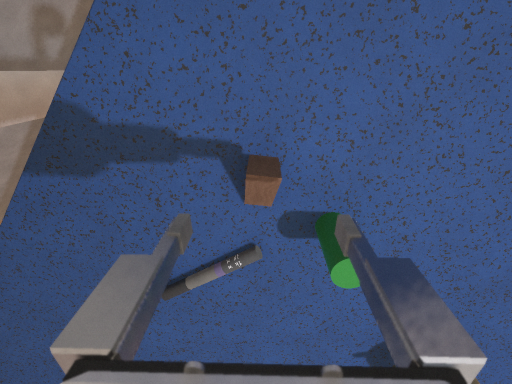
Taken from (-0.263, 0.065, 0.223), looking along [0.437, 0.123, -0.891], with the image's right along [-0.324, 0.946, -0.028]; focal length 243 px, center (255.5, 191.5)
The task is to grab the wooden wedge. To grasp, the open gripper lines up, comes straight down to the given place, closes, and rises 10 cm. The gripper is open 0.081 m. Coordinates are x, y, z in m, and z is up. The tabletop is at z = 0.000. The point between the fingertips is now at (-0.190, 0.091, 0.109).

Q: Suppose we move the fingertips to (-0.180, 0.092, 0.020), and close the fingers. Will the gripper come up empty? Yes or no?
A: No

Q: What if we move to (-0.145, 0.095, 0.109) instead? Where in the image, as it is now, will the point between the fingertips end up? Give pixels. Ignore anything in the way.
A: (245, 279)

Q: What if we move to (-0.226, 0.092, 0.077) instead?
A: (283, 148)
